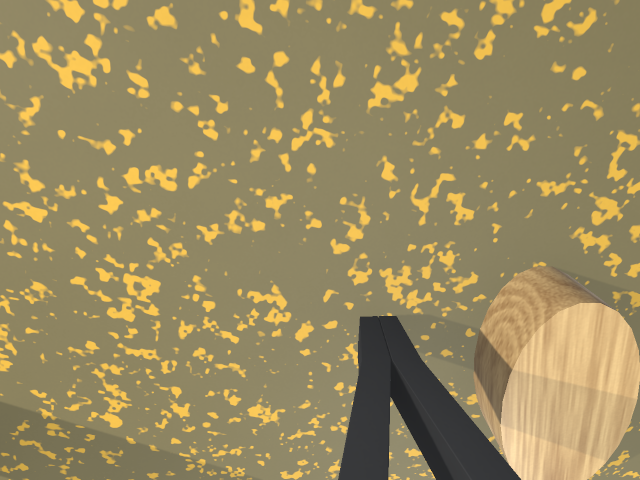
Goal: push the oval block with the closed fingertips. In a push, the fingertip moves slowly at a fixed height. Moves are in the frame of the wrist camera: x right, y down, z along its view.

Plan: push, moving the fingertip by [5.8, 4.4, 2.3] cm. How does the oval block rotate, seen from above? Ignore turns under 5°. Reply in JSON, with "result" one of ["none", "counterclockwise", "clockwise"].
{"result": "counterclockwise"}

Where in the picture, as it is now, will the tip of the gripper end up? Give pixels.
[533, 442]

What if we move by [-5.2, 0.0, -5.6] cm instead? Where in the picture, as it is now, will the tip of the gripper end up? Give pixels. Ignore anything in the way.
[10, 455]
